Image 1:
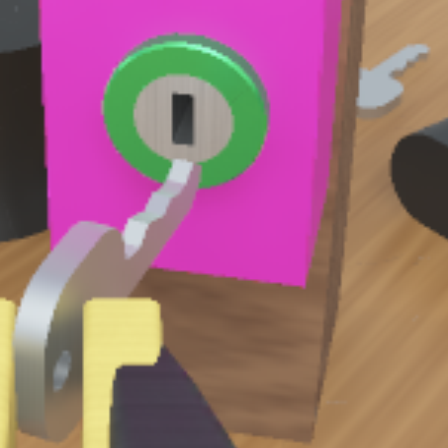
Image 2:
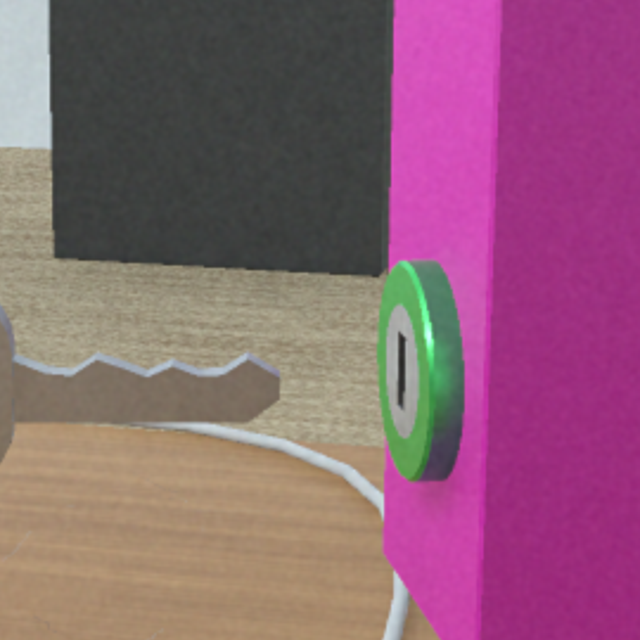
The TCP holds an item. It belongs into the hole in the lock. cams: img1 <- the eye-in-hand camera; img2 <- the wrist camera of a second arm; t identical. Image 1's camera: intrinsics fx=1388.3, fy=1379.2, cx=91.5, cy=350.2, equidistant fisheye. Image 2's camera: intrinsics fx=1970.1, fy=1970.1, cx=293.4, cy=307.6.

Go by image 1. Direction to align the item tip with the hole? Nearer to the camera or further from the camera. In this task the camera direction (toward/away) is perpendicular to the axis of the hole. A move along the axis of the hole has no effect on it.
Further
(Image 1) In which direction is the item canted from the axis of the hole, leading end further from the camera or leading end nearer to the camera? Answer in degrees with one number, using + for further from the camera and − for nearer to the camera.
-2.8
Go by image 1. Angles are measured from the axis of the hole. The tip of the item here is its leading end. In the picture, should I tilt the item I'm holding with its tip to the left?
Yes
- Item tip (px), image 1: (191, 169)
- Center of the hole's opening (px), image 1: (183, 119)
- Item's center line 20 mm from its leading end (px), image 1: (126, 257)
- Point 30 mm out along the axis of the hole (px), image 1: (128, 247)
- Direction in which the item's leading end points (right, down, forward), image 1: [0.40, -0.57, 0.72]
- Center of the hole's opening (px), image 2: (401, 371)
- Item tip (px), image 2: (279, 384)
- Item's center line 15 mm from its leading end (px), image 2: (117, 384)
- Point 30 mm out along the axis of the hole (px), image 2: (87, 385)
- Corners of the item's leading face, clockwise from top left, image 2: (279, 370), (280, 378), (280, 399), (279, 391)
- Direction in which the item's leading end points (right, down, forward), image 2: [1.00, 0.00, 0.03]
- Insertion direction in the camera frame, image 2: [0.98, -0.04, 0.19]
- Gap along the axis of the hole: 12.5 mm
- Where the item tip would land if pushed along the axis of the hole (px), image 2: (411, 379)
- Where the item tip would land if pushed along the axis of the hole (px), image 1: (210, 120)
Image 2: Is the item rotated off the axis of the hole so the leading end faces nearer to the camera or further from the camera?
Nearer
